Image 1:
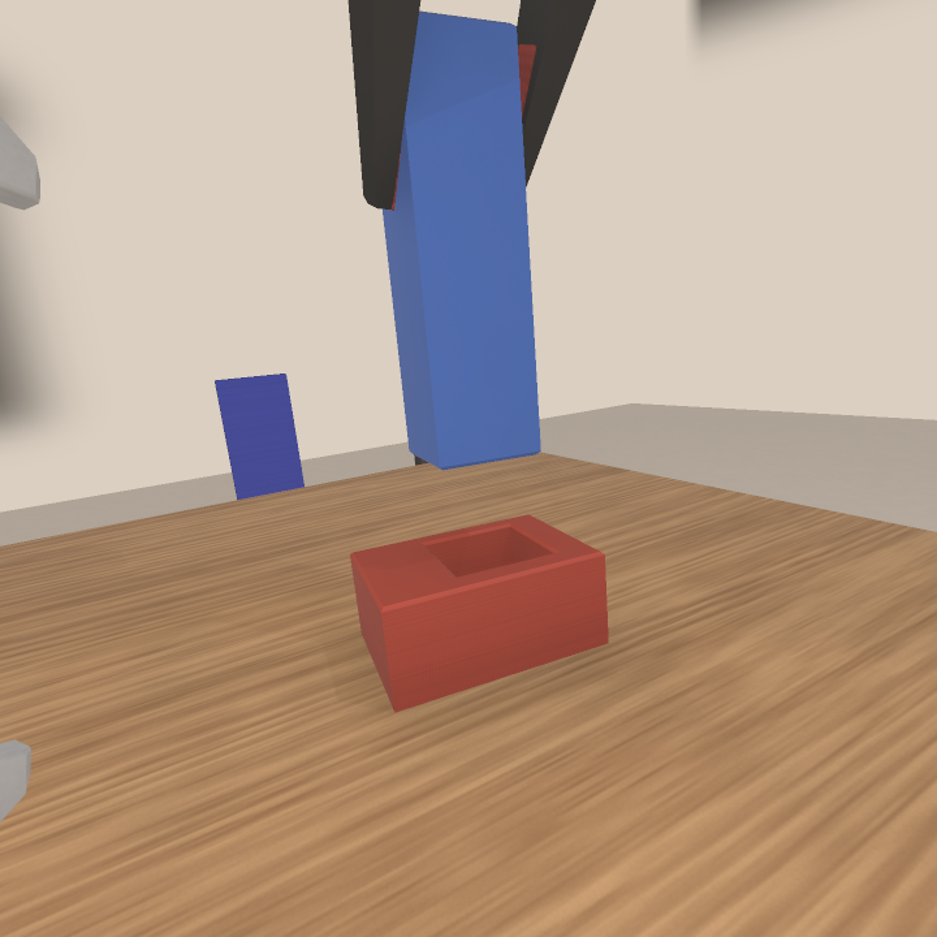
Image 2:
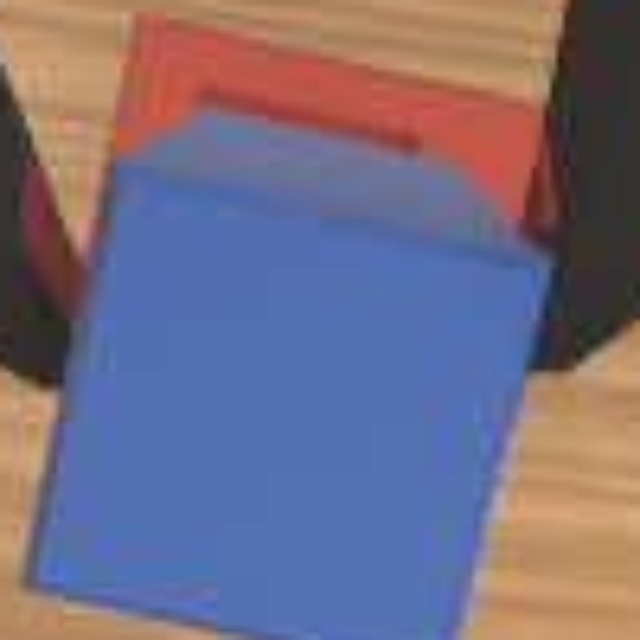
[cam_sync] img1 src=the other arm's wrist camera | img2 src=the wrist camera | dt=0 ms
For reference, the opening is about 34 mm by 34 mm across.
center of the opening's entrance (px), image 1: (486, 547)
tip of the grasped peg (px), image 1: (471, 454)
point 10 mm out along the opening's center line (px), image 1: (484, 519)
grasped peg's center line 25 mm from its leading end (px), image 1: (465, 377)
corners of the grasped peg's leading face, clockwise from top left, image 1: (413, 454), (495, 441), (536, 454), (442, 470)
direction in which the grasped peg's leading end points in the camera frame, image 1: [0.09, 0.97, 0.22]
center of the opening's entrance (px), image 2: (286, 222)
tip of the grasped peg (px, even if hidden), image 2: (299, 251)
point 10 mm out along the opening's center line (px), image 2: (285, 229)
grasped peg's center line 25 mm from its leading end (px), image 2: (296, 274)
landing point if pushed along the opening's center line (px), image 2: (300, 225)
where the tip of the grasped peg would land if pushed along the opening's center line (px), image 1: (480, 548)

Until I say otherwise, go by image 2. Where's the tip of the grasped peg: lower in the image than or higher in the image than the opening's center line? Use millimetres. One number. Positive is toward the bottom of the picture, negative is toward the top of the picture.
0.5

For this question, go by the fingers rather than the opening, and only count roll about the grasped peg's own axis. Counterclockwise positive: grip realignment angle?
+15°

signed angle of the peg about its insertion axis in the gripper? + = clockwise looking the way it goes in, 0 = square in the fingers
+15°

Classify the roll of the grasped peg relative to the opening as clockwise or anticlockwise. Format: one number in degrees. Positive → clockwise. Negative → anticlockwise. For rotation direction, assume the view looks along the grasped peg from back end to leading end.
0
